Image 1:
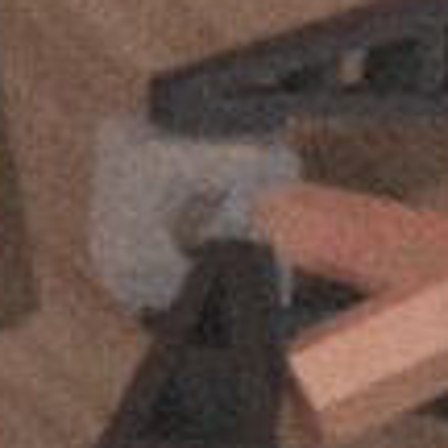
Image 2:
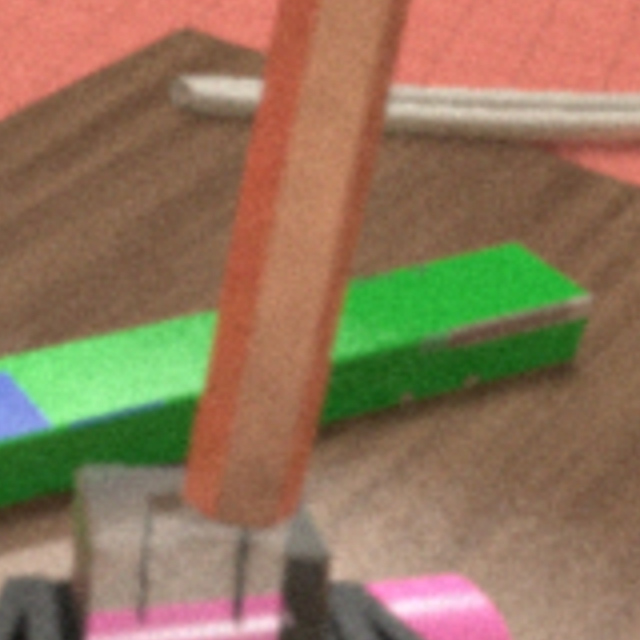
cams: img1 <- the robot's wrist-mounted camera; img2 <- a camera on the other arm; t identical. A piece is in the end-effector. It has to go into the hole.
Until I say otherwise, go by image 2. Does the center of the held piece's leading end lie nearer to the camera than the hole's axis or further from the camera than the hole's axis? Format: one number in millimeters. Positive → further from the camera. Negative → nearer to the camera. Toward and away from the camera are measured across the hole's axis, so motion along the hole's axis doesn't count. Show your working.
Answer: Image 2: leading end at (238, 510), hole at (197, 506)
Image 1: leading end at (287, 219), hole at (208, 228)
Let g be the gap along the axis, d the offset away from image 2's camera, and s the offset to the right in image 2
s ≈ 3.2 mm
In image 2 it looks 0.0 mm out along the axis: 0.94 g + 0.34 d = 0.0
In image 1 it looks 5.3 mm out along the axis: 0.26 g - 0.81 d - 0.52 s = 5.3
Solving: g = 2.8 mm, d = -7.7 mm
So: -7.7
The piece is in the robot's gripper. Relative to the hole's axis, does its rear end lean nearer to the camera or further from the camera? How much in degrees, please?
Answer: nearer, 4 degrees
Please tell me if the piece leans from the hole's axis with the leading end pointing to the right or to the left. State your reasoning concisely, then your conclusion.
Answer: Leading end at (238, 510)
30 mm back along its center line: (317, 132)
If it were straight, that would be at (271, 121)
The difference has a component of 45.5 px to the right
At about 14.33 px/mm, that's 45.5 / 14.33 = 3.2 mm
Its rear end leans asin(3.2 / 30) = 6° that way, so its leading end points to the left
So: left
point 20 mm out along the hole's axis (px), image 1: (245, 265)
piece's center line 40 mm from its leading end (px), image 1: (434, 262)
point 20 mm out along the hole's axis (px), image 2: (216, 268)
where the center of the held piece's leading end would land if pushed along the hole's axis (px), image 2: (235, 543)
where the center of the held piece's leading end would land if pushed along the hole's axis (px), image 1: (281, 215)
